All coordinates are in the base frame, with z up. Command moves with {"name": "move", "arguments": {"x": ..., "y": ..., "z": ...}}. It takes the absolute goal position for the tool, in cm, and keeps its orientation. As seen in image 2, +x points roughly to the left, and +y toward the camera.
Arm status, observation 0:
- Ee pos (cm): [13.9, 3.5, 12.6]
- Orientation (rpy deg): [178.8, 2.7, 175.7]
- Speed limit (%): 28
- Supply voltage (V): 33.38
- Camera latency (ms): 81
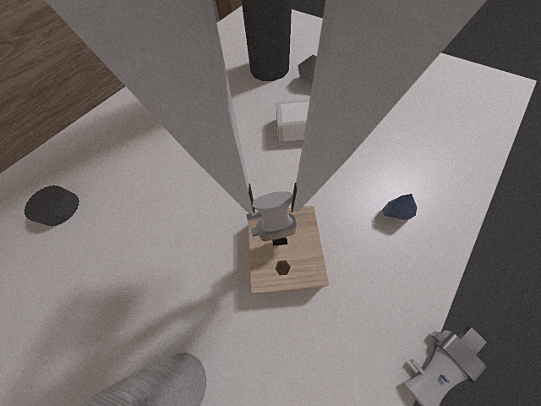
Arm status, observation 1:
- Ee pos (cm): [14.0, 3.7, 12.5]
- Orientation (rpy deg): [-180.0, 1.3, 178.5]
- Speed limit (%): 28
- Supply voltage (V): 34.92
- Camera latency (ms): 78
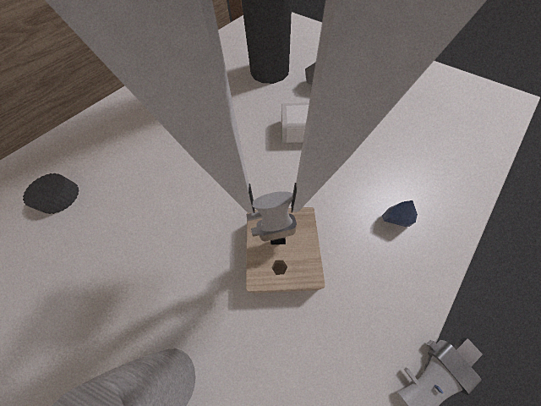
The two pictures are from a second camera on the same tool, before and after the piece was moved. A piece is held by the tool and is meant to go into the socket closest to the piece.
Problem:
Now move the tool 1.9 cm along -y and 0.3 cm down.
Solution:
{"name": "move", "arguments": {"x": 14.0, "y": 1.8, "z": 12.2}}
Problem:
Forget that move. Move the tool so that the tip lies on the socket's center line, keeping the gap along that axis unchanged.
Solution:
{"name": "move", "arguments": {"x": 14.0, "y": 3.9, "z": 12.5}}
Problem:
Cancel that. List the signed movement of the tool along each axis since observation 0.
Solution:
[0.1, 0.2, -0.1]
